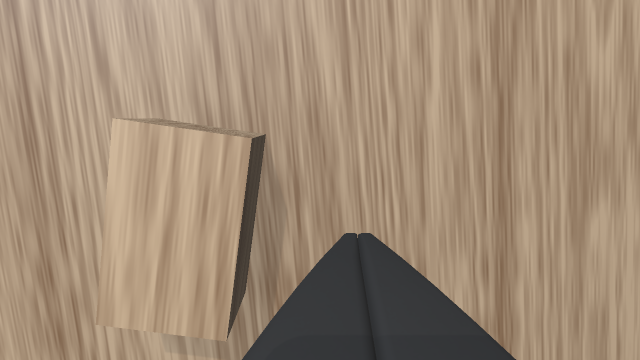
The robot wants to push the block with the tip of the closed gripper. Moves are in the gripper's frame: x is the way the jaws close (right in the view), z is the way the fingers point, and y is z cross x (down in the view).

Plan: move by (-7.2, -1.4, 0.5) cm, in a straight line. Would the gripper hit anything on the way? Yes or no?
Yes

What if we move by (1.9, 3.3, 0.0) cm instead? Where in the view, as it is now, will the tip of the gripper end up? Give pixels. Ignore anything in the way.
(425, 349)
